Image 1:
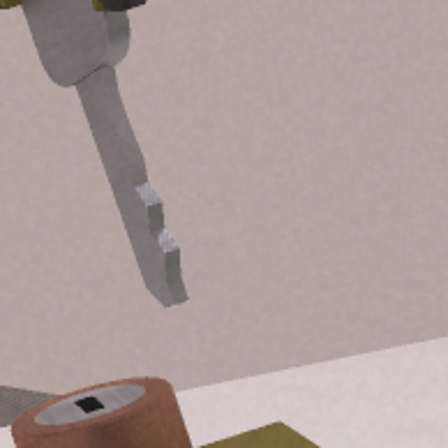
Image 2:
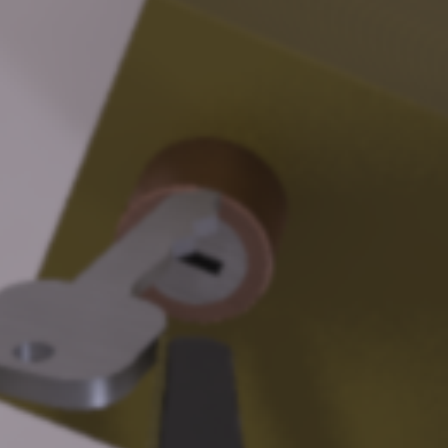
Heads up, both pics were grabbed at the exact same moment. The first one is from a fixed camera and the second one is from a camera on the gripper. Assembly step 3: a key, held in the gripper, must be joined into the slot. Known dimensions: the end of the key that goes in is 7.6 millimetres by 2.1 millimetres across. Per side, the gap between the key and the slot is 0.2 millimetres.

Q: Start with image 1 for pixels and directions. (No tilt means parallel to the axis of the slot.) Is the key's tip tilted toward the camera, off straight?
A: Yes.
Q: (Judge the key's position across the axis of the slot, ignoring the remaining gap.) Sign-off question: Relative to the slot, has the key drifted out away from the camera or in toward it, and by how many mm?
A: Out away from the camera, 3 mm
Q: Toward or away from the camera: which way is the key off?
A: Away from the camera
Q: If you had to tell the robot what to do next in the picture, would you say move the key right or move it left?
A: I'd say move it left.
